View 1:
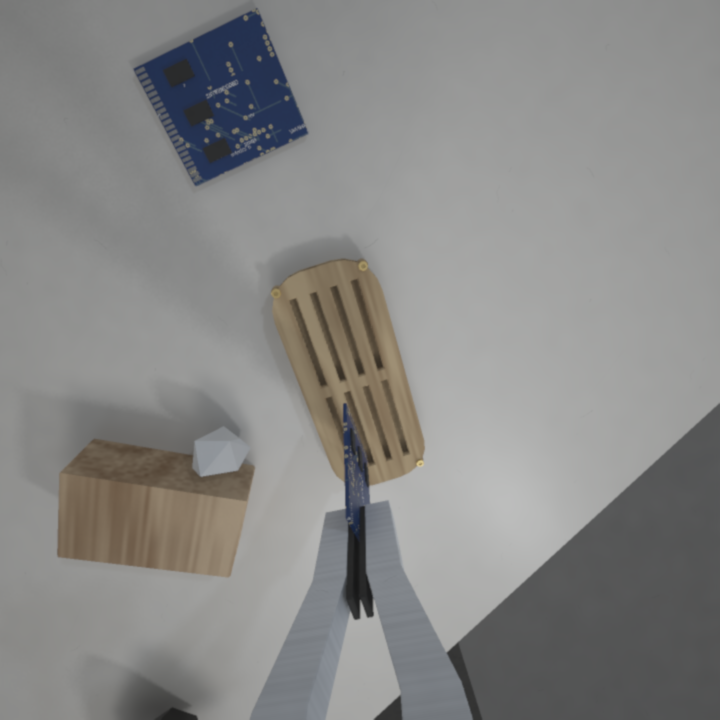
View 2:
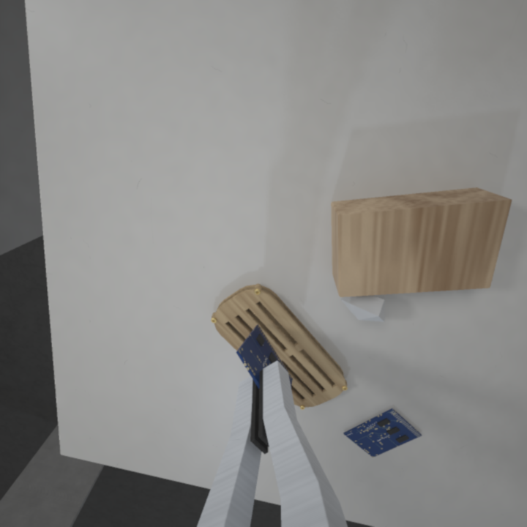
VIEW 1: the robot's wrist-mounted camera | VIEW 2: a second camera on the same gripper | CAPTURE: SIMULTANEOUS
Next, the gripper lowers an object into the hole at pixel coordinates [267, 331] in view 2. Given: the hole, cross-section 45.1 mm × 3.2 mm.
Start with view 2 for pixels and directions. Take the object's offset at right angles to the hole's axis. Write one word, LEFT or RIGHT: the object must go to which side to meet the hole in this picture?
LEFT

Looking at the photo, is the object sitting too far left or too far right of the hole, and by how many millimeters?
Too far right, 6.1 mm

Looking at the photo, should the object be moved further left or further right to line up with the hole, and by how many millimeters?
Further left, 6.1 mm

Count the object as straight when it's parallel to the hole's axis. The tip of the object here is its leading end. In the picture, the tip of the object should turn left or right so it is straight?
left

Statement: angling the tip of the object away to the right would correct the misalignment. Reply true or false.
false

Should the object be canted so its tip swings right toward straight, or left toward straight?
Left

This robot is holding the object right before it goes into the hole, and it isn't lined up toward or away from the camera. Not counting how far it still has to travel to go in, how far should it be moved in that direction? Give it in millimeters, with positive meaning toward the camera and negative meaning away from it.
+5.6 mm

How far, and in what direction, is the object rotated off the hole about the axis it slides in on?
2.4 degrees clockwise

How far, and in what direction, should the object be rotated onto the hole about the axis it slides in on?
2.4 degrees counterclockwise

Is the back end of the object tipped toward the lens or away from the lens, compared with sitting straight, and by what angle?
Toward the lens, 21.8°
